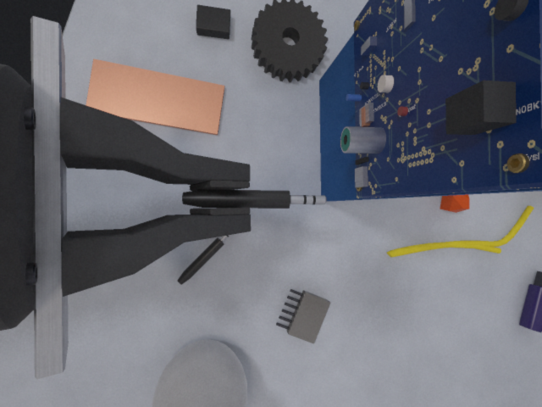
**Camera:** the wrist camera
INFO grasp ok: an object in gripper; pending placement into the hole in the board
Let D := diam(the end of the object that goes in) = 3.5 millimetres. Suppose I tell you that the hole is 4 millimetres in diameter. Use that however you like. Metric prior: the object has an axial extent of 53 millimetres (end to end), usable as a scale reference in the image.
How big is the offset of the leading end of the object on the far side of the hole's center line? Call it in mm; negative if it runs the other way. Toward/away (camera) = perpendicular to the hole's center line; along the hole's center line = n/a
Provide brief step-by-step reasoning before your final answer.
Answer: Tip at [325, 200], hole at [345, 139]
Gap along the axis ≈ 11.8 mm
Pushed straight in, it lands at [355, 199]
Its miss has a component of 12.0 px to the near side
Scale that way ≈ 1.05 px/mm
Offset = 12.0 / 1.05 = 11.4 mm
So: -11.4
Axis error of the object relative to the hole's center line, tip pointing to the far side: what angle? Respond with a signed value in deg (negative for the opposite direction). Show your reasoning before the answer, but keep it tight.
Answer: Tip at [325, 200]
50 mm back along its center line: [191, 198]
If it were straight, that would be at [189, 201]
The difference has a component of 1.7 px to the far side
At about 0.46 px/mm, that's 1.7 / 0.46 = 3.7 mm
Its rear end leans asin(3.7 / 50) = 4° that way, so its tip points to the near side
So: -4
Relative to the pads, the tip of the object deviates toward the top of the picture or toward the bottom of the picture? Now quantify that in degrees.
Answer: 1 degree down
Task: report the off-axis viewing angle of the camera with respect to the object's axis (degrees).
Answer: 75
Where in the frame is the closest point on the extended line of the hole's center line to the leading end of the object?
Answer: [318, 139]
